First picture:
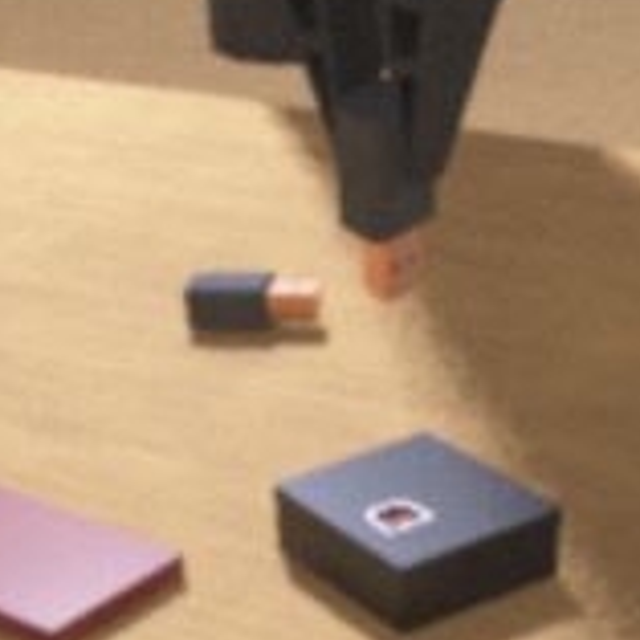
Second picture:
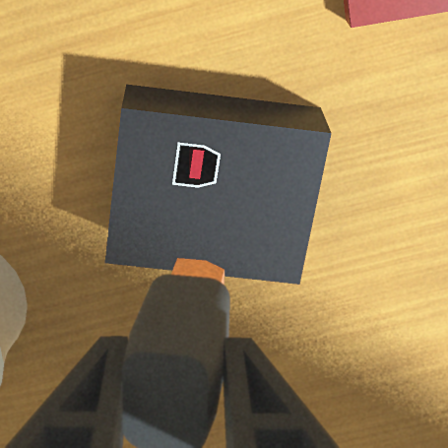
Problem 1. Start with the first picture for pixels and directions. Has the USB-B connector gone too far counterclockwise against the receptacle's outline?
Yes
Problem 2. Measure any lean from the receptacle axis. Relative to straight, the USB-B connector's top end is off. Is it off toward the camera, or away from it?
toward
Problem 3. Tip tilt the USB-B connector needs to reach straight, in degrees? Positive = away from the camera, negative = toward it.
-12°
